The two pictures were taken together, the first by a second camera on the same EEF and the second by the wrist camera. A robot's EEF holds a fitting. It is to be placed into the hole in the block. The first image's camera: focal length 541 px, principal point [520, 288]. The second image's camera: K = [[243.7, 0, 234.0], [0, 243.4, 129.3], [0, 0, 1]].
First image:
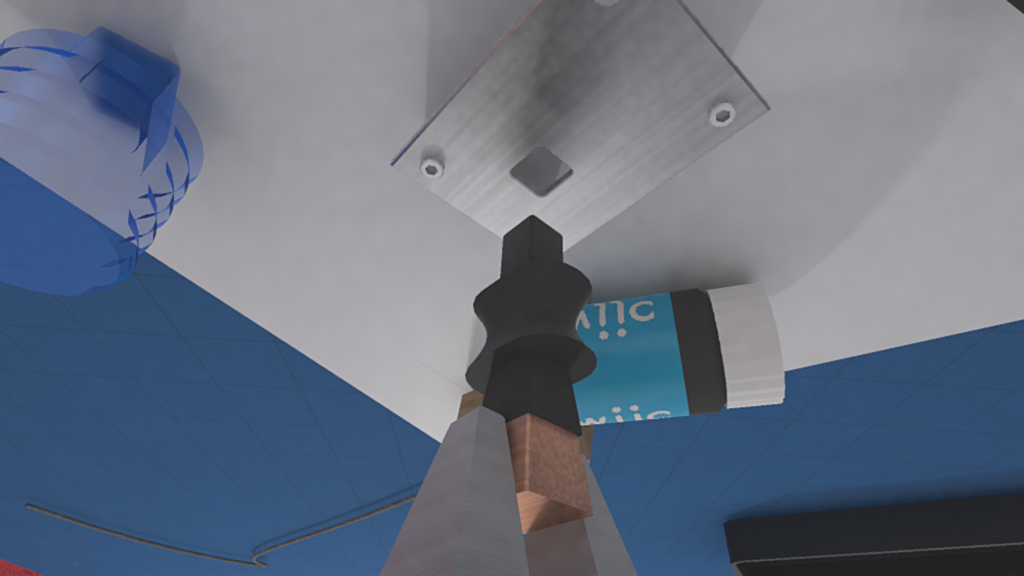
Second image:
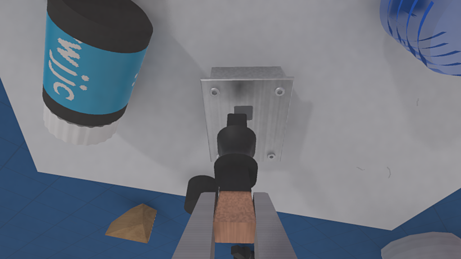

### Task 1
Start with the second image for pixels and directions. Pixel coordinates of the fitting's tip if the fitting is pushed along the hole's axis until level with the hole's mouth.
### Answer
[237, 105]

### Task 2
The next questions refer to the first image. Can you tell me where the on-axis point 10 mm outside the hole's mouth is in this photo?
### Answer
[540, 210]

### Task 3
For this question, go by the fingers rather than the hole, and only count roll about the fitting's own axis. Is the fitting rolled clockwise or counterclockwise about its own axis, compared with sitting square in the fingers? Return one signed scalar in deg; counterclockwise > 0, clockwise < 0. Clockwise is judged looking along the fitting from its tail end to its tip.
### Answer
0

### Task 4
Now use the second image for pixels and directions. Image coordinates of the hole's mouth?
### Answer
[243, 113]

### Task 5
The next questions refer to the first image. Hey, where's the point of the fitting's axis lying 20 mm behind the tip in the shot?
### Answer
[530, 330]

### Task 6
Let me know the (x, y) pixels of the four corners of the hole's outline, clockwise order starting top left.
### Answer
[507, 173], [540, 144], [575, 172], [542, 198]

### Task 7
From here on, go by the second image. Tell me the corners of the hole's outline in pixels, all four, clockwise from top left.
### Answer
[233, 106], [253, 106], [252, 120], [234, 120]

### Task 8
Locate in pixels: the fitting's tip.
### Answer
[237, 120]

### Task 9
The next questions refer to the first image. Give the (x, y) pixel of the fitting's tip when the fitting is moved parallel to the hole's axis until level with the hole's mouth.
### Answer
[534, 196]

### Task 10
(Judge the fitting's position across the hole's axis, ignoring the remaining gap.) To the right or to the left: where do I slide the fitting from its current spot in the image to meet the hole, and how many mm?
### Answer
To the right, 1.1 mm

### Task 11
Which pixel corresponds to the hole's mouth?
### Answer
[541, 173]

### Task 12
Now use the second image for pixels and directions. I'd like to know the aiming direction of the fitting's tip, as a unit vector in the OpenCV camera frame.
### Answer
[0.02, -0.68, 0.74]

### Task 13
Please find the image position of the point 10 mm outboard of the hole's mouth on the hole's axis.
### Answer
[243, 128]

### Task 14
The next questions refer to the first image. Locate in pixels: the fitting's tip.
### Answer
[532, 235]

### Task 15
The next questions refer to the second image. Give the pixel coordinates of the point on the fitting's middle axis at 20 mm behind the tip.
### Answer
[236, 157]

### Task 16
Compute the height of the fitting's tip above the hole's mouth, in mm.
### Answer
10.3

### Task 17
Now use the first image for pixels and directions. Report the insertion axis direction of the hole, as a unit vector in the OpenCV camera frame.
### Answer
[0.04, -0.76, 0.64]

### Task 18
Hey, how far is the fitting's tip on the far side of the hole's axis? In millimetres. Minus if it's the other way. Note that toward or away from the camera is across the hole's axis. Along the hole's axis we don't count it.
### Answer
5.4

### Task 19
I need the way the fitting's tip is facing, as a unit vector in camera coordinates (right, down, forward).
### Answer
[0.03, -0.77, 0.63]

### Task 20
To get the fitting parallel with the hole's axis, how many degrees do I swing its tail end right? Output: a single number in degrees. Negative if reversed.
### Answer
-1

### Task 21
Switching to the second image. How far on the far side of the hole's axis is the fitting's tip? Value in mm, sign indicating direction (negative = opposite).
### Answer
-4.8

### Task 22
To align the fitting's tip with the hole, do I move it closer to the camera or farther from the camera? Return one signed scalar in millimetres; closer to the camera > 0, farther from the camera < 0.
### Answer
-4.8
